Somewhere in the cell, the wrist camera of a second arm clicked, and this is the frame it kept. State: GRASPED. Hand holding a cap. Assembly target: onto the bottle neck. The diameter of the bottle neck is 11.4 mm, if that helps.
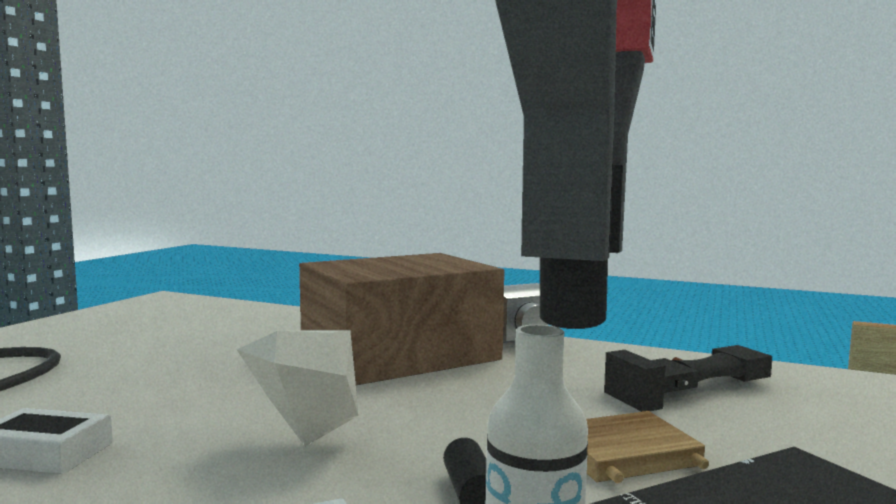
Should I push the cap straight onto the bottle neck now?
No. Tilt the cap's rear end 7 degrees farther from the camera, pivoting on its bottom. Move the cap 7.5 mm left and 1.5 mm closer to the camera. Then push it straight on.
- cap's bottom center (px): (572, 317)
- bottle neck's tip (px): (540, 330)
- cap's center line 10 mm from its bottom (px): (573, 277)
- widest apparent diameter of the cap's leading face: 67 px
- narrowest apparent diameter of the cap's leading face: 23 px
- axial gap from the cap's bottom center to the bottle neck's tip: 3.1 mm
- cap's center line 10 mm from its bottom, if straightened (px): (574, 276)
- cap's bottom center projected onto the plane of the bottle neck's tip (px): (572, 330)
